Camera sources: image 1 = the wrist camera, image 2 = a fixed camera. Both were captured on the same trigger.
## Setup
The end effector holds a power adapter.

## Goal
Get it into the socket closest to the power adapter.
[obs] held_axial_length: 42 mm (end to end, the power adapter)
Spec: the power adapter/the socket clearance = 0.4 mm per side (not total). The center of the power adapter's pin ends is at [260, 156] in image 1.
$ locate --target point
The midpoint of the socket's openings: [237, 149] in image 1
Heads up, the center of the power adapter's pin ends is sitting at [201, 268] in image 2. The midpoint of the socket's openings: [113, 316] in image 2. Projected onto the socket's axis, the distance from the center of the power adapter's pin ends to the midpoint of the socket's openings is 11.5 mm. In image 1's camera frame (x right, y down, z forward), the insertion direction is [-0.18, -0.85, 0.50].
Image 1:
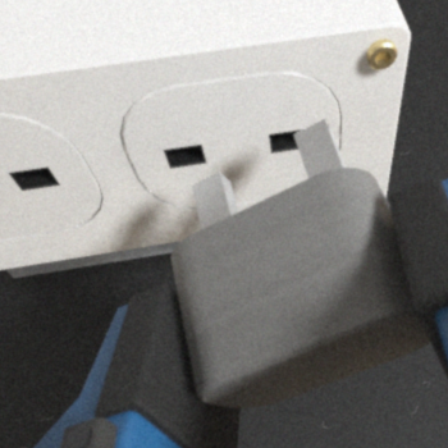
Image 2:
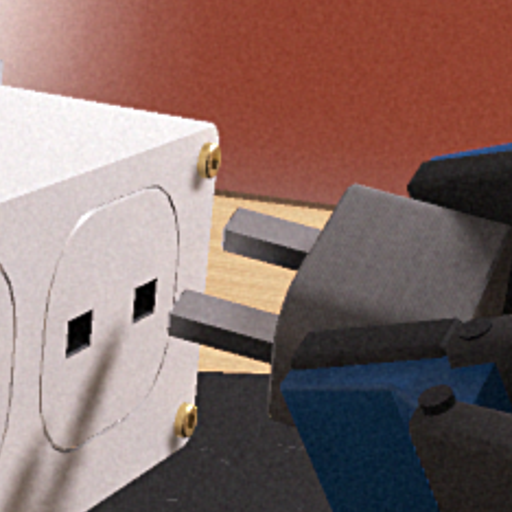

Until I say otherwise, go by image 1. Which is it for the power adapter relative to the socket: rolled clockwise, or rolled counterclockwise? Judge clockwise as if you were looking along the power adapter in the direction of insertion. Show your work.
Across its leading end, its midline runs from [196, 188] to [327, 122]
Matched to the socket, that would run from [185, 173] to [332, 140]
So it's rolled about 22° counterclockwise
Final answer: counterclockwise

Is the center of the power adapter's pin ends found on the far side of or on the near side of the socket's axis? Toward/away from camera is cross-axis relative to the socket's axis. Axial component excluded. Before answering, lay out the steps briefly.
Image 1: leading end at [260, 156], socket at [237, 149]
Image 2: leading end at [201, 268], socket at [113, 316]
Let g be the gap along the axis, d the offset away from image 1's camera, and s the offset to the right in image 1
s ≈ 4.3 mm
In image 1 it looks 1.9 mm out along the axis: 0.71 g + 0.71 d - 0.02 s = 1.9
In image 2 it looks -9.5 mm across the axis (down is positive): 0.96 d - 0.29 s = -9.5
Solving: g = 11.4 mm, d = -8.6 mm
Final answer: near side

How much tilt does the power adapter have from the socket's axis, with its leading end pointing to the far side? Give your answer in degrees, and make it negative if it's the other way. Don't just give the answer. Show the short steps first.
Leading end at [260, 156]
30 mm back along its center line: [302, 298]
If it were straight, that would be at [284, 293]
The difference has a component of 9.3 px to the far side
At about 2.95 px/mm, that's 9.3 / 2.95 = 3.2 mm
Its back end leans asin(3.2 / 30) = 6° that way, so its leading end points to the near side
Final answer: -6

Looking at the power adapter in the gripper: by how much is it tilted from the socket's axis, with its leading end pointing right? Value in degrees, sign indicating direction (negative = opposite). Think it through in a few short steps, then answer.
Leading end at [260, 156]
30 mm back along its center line: [302, 298]
If it were straight, that would be at [284, 293]
The difference has a component of 17.3 px right
At about 6.12 px/mm, that's 17.3 / 6.12 = 2.8 mm
Its back end leans asin(2.8 / 30) = 5° that way, so its leading end points left
Final answer: -5

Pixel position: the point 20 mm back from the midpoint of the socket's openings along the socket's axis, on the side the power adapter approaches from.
[248, 223]

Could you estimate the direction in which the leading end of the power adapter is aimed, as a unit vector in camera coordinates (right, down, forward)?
[-0.27, -0.88, 0.39]

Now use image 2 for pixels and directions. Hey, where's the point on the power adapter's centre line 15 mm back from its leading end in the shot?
[298, 295]

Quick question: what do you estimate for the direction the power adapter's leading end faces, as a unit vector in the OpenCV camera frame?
[-0.96, -0.26, 0.13]

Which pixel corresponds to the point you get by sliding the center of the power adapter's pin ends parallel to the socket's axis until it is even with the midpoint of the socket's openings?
[130, 254]

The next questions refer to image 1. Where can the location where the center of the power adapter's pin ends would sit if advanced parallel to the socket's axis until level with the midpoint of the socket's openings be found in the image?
[252, 114]

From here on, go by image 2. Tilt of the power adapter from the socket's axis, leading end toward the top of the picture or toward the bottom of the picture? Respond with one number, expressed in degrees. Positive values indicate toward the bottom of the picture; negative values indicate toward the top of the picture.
-4

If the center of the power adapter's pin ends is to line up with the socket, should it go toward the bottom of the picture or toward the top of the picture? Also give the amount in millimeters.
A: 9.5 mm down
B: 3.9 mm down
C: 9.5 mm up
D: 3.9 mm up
A

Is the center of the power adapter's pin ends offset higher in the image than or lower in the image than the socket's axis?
higher
